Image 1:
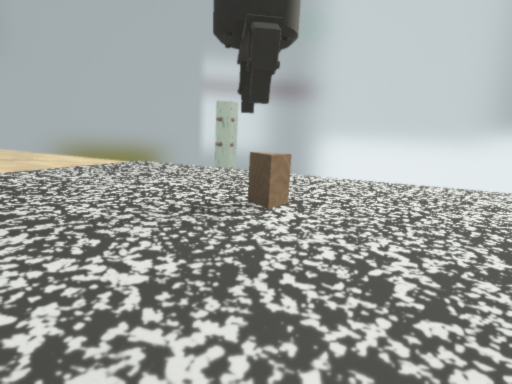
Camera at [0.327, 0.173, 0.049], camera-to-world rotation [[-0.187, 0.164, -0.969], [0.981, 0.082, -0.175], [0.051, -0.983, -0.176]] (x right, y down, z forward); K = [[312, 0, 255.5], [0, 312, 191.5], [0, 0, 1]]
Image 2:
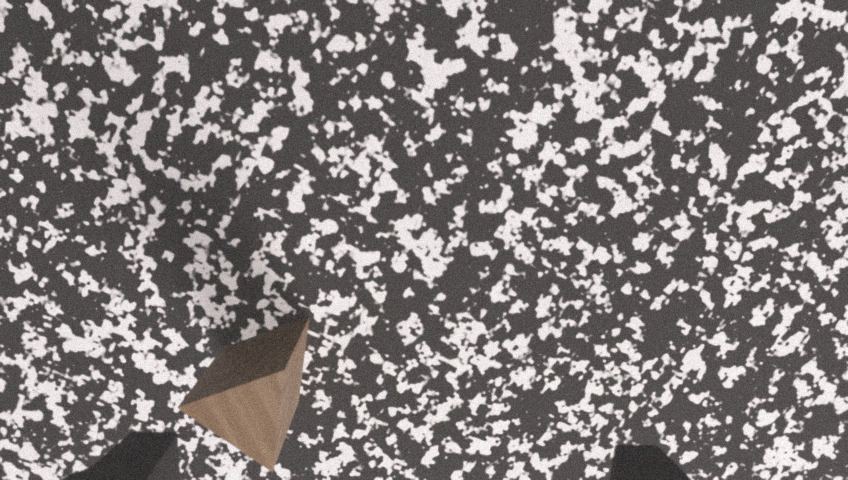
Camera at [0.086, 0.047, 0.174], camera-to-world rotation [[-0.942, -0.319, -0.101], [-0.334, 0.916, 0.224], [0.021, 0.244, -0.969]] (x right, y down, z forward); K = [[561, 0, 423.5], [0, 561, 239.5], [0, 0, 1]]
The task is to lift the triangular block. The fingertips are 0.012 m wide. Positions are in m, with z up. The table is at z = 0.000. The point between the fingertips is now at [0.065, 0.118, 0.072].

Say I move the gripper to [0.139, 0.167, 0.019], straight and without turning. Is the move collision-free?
No

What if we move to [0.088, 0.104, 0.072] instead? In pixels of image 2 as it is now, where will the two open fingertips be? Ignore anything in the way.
[79, 365] and [535, 378]

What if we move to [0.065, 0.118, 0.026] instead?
[244, 358] and [556, 368]

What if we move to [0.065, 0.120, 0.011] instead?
[256, 341] and [542, 350]
